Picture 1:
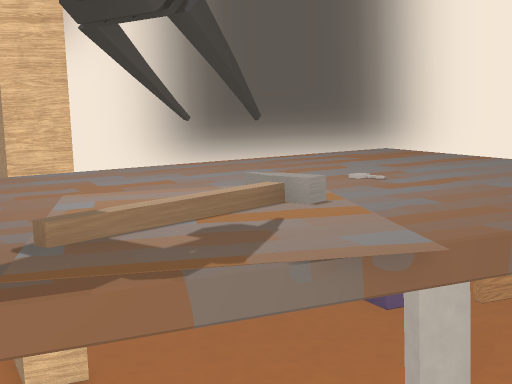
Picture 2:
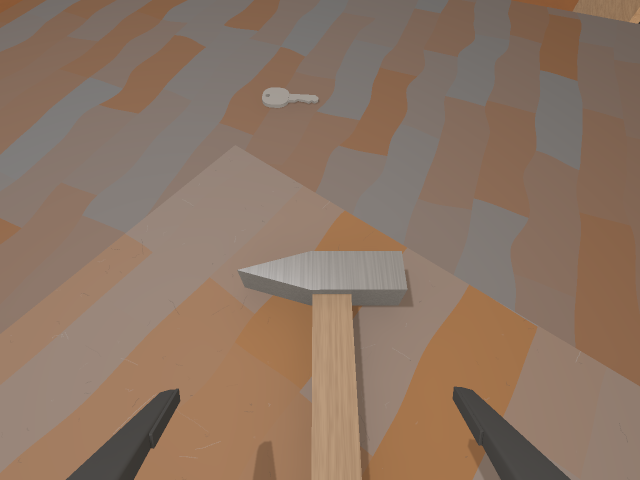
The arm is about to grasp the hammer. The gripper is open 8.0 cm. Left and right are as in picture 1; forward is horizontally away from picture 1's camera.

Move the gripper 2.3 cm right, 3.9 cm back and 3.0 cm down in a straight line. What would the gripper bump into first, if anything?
Nothing
